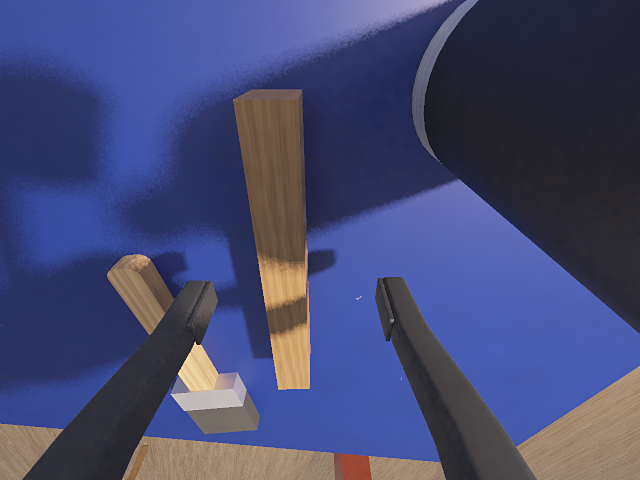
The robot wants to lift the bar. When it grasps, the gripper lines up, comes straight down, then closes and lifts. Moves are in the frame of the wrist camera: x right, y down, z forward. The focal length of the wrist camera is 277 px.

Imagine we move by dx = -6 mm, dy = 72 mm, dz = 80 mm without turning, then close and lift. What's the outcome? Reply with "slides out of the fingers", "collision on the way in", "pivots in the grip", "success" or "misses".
misses

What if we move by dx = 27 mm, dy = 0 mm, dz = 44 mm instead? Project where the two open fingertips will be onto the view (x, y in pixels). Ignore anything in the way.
(290, 277) and (407, 274)

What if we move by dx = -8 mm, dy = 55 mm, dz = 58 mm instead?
(237, 359) and (345, 357)

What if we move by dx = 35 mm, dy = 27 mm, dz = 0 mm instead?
(296, 353) and (456, 349)

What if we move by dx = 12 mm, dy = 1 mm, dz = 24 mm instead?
(256, 285) and (391, 282)

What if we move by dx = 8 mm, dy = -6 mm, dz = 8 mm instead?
(240, 275) and (390, 272)

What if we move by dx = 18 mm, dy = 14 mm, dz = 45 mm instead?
(274, 300) and (391, 298)

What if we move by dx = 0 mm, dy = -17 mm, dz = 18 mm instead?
(229, 249) and (368, 246)
